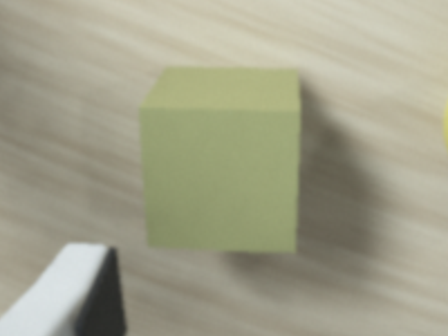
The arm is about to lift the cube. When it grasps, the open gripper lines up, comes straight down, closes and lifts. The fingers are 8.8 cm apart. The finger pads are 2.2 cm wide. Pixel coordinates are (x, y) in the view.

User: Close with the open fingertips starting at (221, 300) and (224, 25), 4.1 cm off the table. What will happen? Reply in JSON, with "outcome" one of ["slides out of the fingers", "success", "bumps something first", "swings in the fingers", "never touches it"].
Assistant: {"outcome": "success"}
